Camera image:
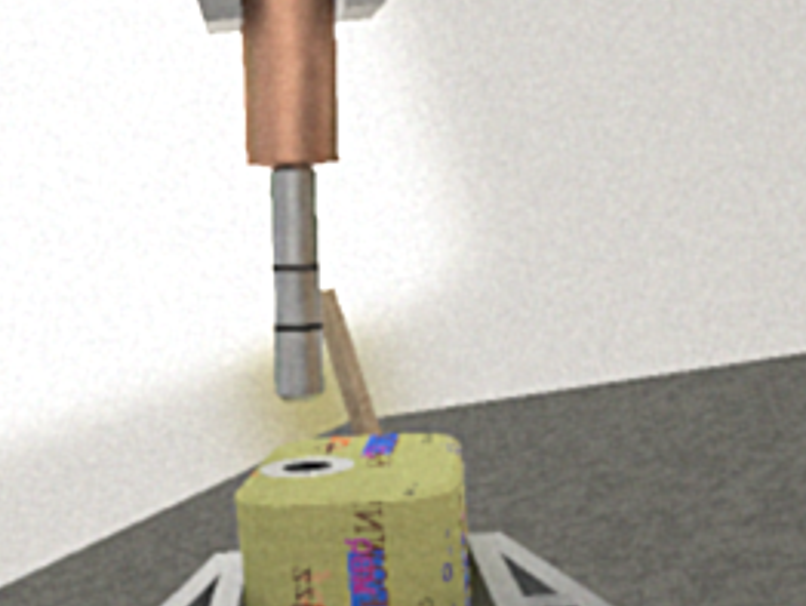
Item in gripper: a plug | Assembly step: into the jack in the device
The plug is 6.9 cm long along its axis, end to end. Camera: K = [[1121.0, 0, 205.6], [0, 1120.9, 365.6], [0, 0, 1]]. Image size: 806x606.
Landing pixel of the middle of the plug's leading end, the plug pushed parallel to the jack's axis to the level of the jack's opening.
[306, 471]
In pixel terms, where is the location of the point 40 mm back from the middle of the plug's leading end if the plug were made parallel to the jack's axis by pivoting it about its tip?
[272, 85]
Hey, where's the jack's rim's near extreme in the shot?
[307, 472]
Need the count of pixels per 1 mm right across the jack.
7.6
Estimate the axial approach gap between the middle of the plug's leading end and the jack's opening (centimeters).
0.95 cm
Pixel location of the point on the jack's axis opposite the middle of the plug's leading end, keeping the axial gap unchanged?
[301, 396]
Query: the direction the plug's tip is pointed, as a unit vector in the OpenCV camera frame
[0.04, 0.99, 0.11]
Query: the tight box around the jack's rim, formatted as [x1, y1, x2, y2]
[281, 461, 332, 472]
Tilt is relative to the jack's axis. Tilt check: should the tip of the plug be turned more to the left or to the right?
right
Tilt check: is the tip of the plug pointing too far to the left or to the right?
left
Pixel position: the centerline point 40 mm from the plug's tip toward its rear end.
[289, 83]
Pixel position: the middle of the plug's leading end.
[299, 399]
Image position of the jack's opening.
[307, 466]
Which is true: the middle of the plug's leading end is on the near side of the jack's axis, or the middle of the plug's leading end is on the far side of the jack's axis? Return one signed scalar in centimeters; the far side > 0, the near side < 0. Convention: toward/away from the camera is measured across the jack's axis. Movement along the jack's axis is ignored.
-0.31
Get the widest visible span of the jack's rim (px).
51 px
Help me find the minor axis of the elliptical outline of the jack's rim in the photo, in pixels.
10 px
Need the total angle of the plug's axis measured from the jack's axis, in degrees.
3.1°
